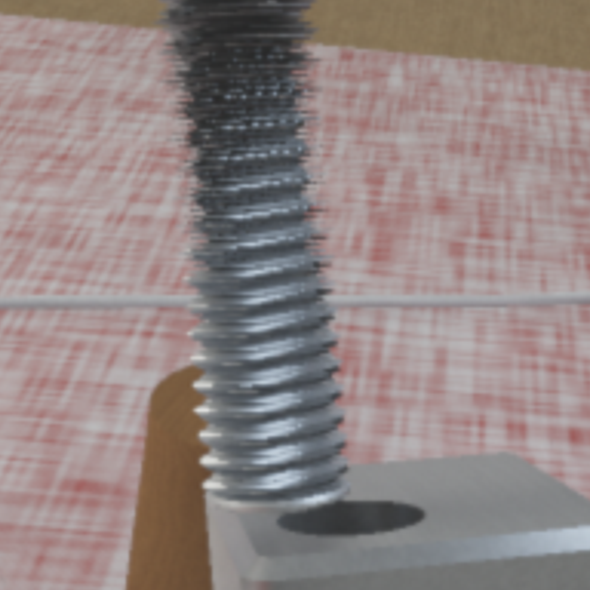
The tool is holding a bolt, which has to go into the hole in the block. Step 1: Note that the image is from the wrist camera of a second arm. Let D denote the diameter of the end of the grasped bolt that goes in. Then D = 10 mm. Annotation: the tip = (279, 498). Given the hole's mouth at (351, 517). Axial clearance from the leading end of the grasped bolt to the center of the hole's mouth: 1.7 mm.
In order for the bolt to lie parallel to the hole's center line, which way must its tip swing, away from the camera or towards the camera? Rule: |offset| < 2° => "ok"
ok

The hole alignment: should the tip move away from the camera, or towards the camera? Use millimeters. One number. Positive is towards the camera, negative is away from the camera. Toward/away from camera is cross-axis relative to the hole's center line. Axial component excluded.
-0.5
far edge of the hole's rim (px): (348, 500)
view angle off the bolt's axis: 77°
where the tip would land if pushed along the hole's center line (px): (281, 523)
